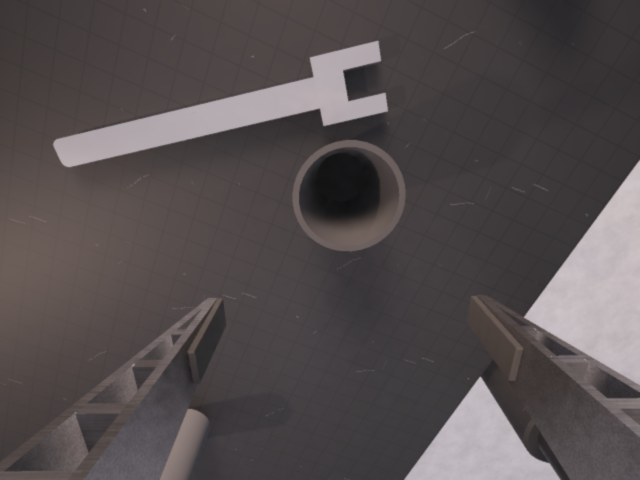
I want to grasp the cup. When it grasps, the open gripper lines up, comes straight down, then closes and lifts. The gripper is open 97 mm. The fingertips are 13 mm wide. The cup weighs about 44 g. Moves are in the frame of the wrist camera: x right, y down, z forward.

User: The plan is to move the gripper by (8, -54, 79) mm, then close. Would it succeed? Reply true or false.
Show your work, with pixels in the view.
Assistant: Open fingertips: (273, 200) and (425, 198)
Their height above the table: 51 mm
Way in: clear.
The fingers overlap it by 26 mm from their tips.
Width at the pads: 61 mm
Once gripped, the pads press on it head-on.
Weight: about 44 g
Center of mass: (343, 185), 6 mm horizontally from the middle of where it's gripped
The pads can hold that.
Answer: true
